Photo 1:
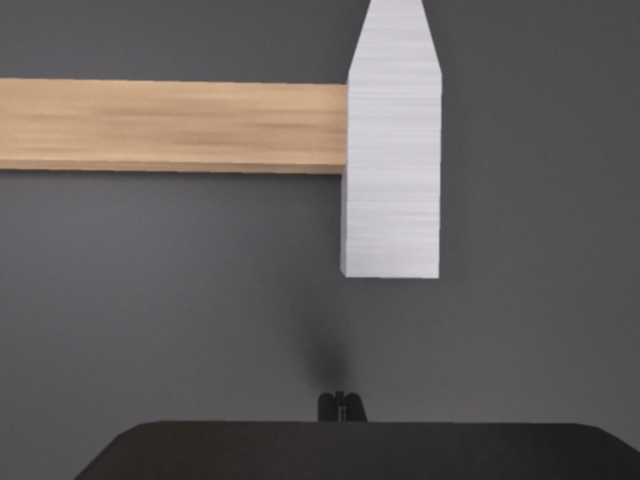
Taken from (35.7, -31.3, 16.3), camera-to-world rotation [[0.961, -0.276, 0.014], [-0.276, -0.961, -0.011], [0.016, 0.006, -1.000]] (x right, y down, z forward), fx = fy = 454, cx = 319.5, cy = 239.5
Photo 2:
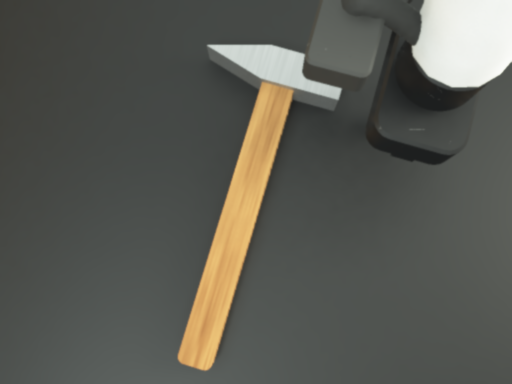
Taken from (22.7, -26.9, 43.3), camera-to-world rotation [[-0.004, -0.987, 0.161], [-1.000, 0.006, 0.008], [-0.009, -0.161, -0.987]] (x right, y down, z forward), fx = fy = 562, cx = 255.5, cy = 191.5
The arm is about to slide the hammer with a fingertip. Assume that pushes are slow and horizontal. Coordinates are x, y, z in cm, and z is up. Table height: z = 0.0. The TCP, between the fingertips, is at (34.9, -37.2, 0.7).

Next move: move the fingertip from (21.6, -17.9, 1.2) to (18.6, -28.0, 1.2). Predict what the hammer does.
It slides, and turns counterclockwise by about 20° (seen from above).
